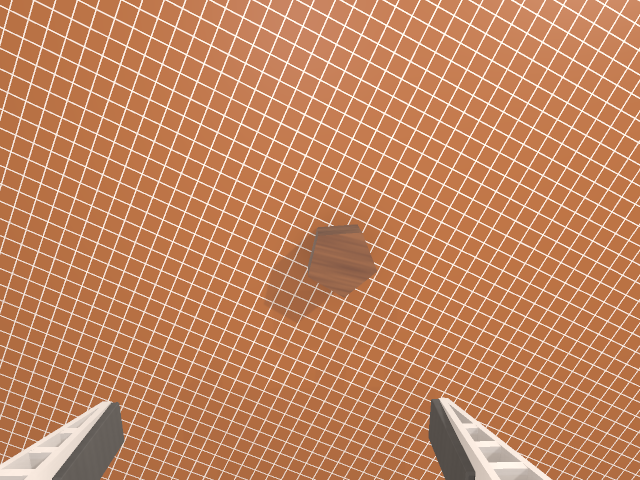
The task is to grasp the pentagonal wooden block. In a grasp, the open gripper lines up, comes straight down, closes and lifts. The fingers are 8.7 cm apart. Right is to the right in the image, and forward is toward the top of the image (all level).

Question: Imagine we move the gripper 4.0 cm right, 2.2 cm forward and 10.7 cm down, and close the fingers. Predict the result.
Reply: It's held firmly, and lifts cleanly.

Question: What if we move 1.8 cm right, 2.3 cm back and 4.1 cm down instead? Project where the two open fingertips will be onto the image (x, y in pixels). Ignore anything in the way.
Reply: [222, 400] and [438, 398]

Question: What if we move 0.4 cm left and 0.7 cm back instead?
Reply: [109, 441] and [412, 437]

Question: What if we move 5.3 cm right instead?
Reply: [310, 418] and [611, 414]

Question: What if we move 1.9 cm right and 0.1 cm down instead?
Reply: [193, 417] and [494, 413]
